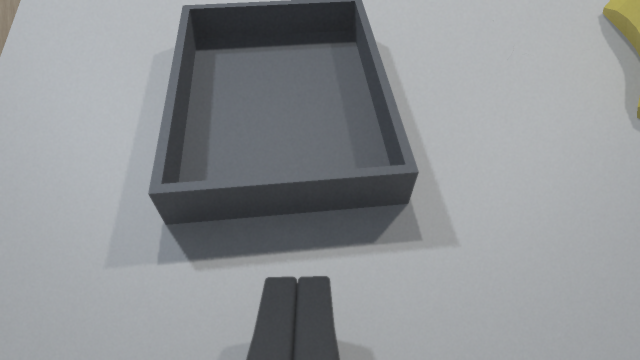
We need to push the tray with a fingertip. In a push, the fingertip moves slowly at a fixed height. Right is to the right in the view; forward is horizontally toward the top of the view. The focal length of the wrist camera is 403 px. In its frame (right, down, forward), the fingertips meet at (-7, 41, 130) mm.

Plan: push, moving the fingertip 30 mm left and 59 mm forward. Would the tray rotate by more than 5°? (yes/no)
yes

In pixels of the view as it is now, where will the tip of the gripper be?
(229, 164)

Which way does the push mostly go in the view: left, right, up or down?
up

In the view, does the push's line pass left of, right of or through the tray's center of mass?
Left of it
